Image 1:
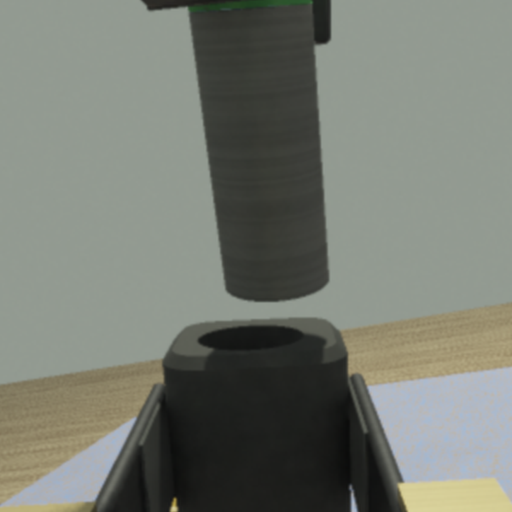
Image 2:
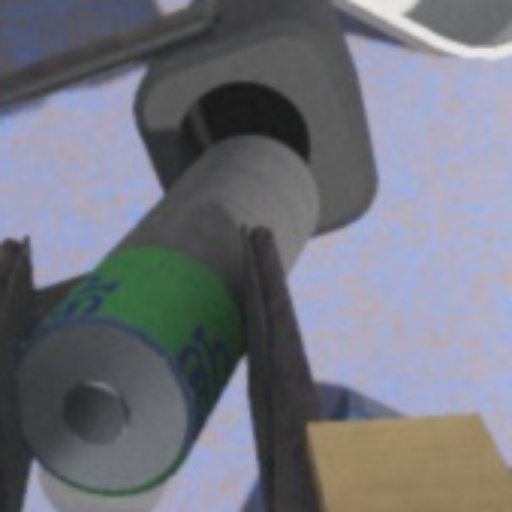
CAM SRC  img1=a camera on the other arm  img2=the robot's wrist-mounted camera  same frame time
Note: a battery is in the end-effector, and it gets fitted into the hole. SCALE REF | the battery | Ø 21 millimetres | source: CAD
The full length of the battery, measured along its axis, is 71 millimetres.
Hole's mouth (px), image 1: (251, 336)
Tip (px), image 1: (277, 283)
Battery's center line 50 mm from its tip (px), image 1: (250, 6)
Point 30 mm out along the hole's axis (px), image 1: (241, 186)
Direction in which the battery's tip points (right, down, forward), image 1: [0.07, 0.89, 0.45]
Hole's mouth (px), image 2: (243, 147)
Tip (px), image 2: (253, 200)
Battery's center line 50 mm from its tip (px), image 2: (156, 331)
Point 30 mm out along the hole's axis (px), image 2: (233, 202)
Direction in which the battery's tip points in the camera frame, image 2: [0.22, -0.29, 0.93]
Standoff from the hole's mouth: 1.07 cm
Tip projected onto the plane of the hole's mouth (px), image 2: (255, 180)
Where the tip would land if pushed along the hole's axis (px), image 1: (280, 335)

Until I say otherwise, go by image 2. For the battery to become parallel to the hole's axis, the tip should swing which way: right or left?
Left

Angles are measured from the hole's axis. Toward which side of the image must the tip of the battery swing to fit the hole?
Left

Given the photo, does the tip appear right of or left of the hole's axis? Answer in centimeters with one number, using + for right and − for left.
0.28

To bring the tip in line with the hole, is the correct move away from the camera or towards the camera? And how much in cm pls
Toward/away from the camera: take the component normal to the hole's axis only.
Towards, 0.53 cm

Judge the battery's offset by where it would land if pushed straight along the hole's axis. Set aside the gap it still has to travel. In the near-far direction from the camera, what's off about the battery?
It's too far from the camera.

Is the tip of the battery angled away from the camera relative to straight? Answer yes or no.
no

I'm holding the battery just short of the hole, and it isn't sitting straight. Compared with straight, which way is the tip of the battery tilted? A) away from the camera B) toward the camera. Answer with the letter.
B
